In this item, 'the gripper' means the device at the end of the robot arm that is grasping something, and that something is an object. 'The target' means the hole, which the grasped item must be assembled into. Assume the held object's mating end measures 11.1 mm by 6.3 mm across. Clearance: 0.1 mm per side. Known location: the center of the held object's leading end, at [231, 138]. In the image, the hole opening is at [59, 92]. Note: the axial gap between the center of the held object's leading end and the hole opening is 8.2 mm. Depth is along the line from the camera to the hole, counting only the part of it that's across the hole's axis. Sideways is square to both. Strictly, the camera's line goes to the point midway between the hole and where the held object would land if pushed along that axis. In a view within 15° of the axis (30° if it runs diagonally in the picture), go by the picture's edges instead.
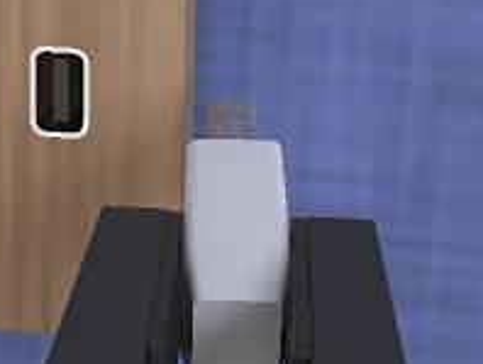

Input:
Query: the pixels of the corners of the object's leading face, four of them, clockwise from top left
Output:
[207, 99], [258, 100], [255, 177], [205, 176]

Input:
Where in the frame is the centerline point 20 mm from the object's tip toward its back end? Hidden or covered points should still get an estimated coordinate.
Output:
[233, 235]

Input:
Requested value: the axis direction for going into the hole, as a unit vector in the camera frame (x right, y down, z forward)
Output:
[0.11, -0.22, 0.97]

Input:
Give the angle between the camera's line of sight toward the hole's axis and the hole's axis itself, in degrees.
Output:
25.0

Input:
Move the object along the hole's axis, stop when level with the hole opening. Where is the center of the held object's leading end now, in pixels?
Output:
[237, 113]

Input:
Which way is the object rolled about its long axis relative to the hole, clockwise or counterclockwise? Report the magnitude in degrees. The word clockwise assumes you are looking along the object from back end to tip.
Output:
0.0°

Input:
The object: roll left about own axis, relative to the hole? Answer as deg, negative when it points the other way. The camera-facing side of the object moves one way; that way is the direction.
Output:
0.0

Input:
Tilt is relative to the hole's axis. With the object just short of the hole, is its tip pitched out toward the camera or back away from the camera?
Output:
Out toward the camera

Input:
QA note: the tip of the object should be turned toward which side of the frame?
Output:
Right

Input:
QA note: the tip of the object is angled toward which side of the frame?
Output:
Left

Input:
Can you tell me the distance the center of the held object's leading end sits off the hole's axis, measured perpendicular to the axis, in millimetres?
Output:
23.9
